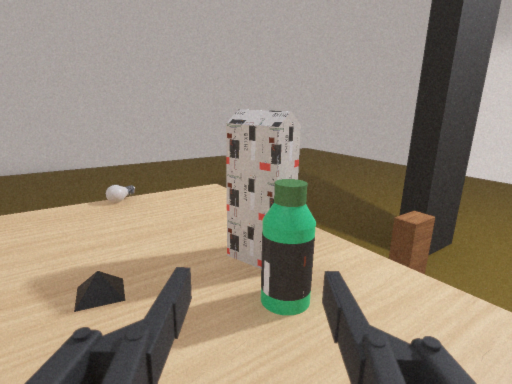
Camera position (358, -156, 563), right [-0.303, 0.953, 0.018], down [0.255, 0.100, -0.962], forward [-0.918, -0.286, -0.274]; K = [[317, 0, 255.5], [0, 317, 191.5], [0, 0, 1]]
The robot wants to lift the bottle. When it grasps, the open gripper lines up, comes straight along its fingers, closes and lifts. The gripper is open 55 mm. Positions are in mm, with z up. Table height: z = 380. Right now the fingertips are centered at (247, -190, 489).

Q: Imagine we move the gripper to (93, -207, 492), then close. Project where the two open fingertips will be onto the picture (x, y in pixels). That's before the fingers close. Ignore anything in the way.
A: (259, 184) and (322, 186)

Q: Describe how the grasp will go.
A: It's held firmly, and lifts cleanly.

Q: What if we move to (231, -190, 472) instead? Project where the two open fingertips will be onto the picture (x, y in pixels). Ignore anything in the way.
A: (208, 297) and (323, 300)

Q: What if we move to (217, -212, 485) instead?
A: (181, 253) and (286, 256)

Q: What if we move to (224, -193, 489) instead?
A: (208, 258) and (322, 261)

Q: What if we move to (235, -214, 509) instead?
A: (154, 222) and (275, 225)
